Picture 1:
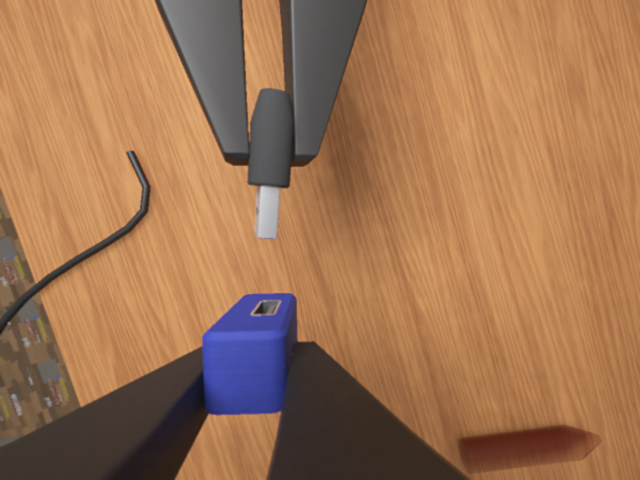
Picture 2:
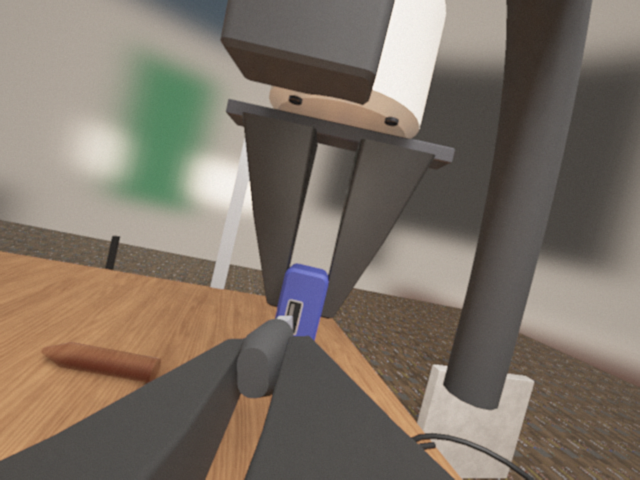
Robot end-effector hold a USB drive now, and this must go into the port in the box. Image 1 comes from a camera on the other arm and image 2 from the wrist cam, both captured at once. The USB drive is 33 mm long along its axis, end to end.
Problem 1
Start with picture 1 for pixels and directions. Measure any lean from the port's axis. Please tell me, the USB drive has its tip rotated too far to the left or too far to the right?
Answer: Too far to the left.

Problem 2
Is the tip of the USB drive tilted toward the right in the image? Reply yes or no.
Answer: no

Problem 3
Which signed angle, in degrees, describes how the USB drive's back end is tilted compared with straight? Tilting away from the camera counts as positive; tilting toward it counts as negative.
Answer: -7°

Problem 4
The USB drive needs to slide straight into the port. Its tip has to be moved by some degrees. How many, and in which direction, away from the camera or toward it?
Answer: 7 degrees, toward the camera.
